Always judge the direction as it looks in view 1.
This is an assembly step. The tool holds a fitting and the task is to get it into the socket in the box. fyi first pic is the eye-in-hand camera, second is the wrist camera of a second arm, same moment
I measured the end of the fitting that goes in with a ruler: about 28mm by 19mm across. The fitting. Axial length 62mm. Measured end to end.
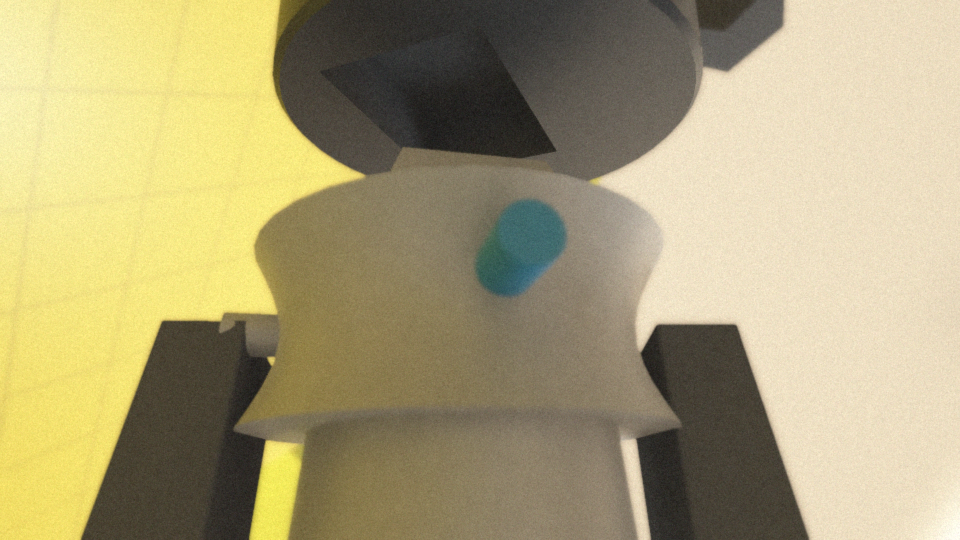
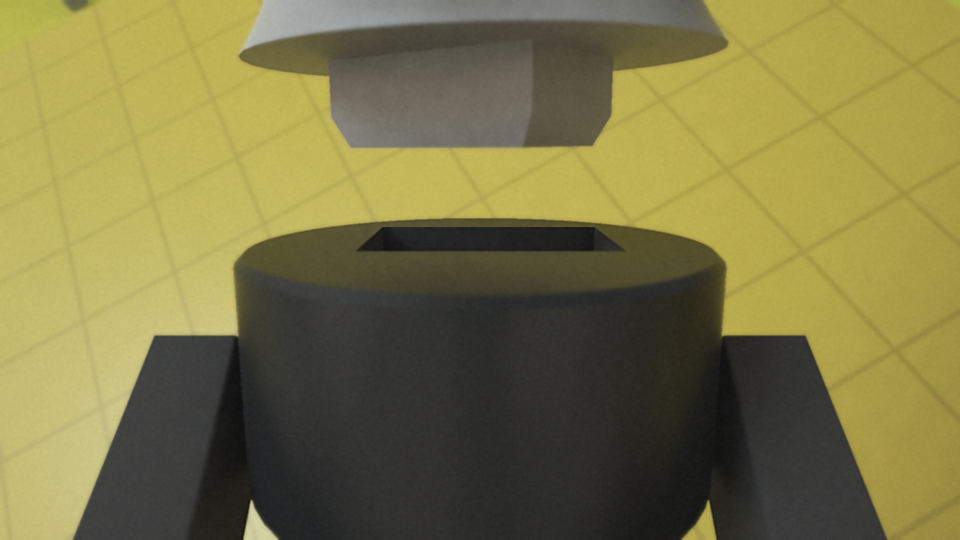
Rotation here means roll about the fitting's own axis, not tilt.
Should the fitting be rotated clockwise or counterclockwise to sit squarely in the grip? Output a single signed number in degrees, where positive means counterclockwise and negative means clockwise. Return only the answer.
10

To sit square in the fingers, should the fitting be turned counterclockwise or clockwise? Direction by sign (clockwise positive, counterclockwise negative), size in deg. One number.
-10

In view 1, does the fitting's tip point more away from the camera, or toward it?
away
